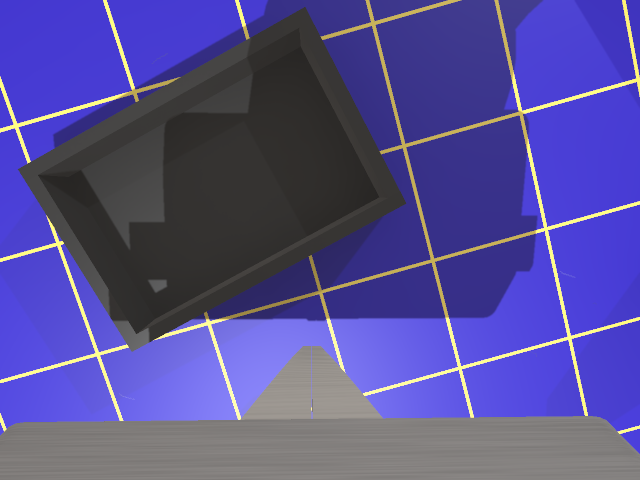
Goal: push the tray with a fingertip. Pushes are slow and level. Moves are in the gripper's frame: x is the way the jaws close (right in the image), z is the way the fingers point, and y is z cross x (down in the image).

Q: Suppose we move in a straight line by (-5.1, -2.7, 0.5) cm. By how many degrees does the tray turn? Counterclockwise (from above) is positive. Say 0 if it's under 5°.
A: -24
